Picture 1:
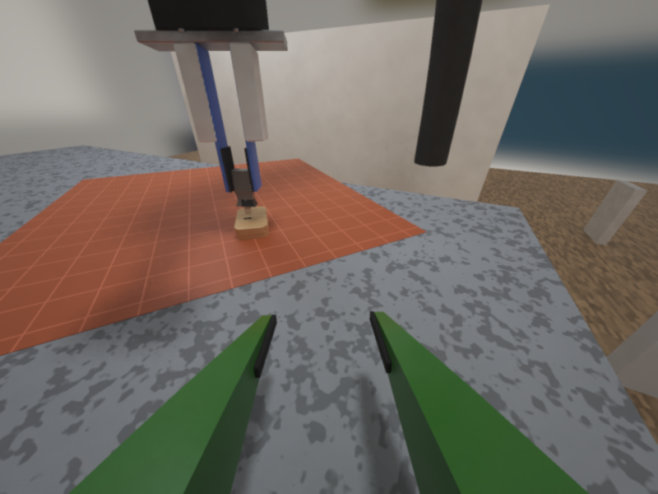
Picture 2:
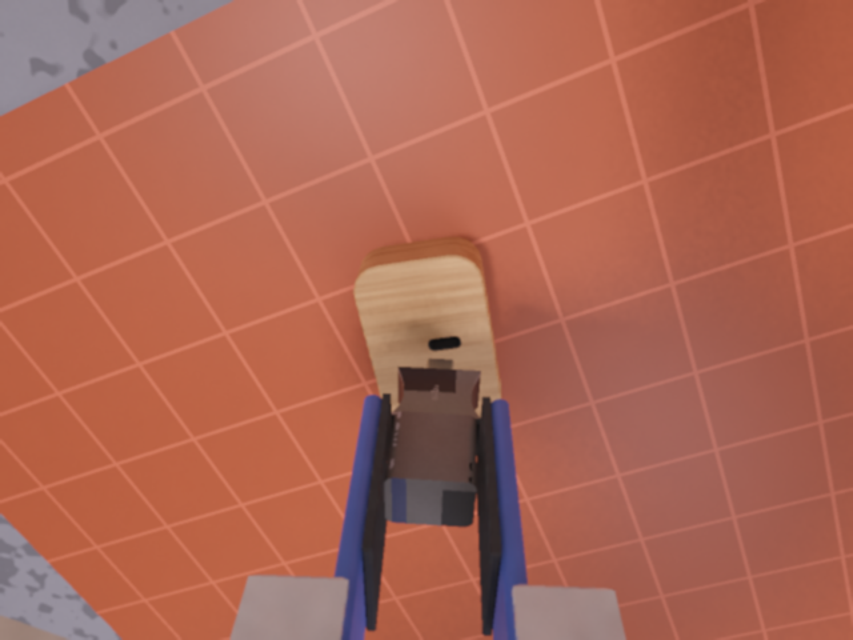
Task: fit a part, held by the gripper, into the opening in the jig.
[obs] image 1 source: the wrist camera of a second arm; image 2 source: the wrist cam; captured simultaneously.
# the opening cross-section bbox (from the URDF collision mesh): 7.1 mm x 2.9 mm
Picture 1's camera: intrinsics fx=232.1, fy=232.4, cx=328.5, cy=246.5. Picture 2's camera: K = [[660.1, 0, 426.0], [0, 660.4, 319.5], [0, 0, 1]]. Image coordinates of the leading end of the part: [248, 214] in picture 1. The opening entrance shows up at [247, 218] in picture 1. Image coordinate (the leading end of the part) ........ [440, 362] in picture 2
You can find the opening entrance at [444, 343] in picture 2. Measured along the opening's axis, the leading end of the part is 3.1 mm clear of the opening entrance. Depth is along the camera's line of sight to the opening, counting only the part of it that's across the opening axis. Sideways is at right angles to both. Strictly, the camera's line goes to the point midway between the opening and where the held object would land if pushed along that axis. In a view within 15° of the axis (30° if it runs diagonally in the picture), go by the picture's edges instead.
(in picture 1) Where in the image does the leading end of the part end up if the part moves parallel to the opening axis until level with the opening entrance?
[249, 216]

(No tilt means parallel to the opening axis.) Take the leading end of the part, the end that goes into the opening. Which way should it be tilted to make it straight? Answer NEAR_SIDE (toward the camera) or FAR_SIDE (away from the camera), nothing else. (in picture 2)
FAR_SIDE

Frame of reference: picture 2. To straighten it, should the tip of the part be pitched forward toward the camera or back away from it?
The tip should be pitched back away from the camera.

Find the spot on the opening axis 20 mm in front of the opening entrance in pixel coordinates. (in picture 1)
[243, 197]

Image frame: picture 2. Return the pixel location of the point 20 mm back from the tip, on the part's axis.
[435, 423]

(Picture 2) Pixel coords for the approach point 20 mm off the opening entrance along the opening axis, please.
[442, 395]

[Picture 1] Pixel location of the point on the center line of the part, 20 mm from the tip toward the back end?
[245, 192]

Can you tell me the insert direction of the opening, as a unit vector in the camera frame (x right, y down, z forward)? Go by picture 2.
[0.05, -0.49, 0.87]

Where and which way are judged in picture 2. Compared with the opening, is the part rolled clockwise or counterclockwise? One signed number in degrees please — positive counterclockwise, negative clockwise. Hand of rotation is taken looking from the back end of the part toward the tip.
-11

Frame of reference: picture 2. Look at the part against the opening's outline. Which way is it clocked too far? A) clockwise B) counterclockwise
A

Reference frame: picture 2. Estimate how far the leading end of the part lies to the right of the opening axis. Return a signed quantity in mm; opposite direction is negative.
-1

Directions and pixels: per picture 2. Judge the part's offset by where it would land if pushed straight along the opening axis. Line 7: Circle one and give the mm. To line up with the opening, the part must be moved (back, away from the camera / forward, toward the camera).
Forward, toward the camera, 3 mm

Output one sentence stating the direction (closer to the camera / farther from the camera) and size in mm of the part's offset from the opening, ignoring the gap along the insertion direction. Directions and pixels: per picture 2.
The part is 3 mm farther from the camera.

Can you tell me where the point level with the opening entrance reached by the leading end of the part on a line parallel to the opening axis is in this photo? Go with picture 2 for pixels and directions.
[441, 354]

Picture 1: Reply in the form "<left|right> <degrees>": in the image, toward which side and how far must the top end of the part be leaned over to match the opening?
left 2

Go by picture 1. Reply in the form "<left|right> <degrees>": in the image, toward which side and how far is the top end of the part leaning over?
right 2
